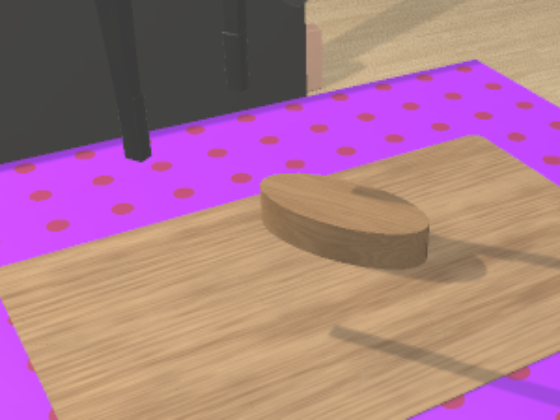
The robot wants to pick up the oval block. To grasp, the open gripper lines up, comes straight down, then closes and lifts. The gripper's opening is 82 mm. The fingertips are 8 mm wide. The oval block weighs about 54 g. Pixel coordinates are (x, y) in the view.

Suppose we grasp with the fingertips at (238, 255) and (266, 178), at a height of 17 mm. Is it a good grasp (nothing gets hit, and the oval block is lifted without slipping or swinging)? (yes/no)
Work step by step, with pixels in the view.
Way in: clear.
The fingers overlap it by 7 mm from their tips.
They only catch its edge, so the first finger pushes it aside.
Answer: no
